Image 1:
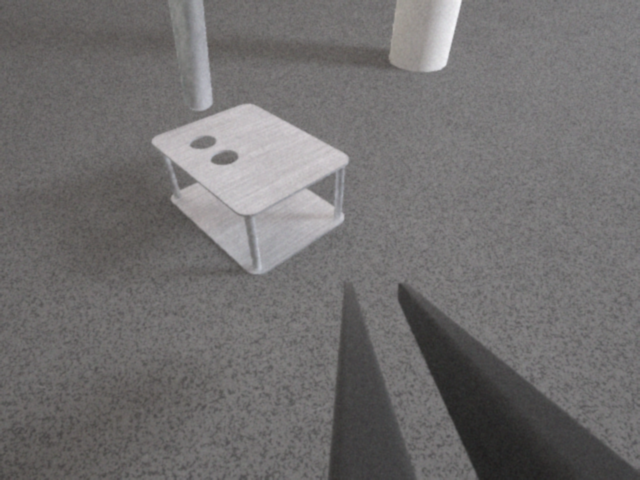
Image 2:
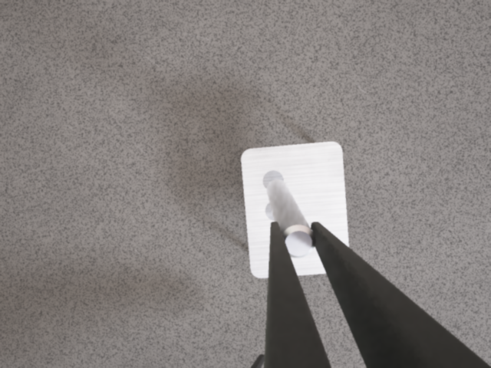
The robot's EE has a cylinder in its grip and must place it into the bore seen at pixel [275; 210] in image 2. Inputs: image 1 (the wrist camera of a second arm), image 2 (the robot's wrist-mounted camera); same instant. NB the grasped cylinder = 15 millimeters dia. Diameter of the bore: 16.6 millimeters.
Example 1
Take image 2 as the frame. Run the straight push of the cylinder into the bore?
No. Swing the cylinder's tail end 9 degrees up in the image, pivoting on its tip. Move the cylinder 0.9 mm right and 18.9 mm down in the image. Then guide it straight in.
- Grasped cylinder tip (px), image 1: (199, 105)
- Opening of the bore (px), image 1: (224, 157)
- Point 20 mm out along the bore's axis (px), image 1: (218, 125)
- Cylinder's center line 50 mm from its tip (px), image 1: (186, 7)
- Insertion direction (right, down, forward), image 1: [-0.01, 0.71, 0.70]
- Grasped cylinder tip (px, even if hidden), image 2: (276, 189)
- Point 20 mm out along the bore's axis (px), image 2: (277, 214)
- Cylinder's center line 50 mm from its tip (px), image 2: (285, 210)
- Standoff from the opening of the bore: 24.9 mm
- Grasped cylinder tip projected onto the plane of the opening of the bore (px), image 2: (274, 186)
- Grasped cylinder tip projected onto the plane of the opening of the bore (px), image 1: (207, 144)
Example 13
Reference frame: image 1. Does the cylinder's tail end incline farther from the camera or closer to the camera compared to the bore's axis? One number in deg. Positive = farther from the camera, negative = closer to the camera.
-8
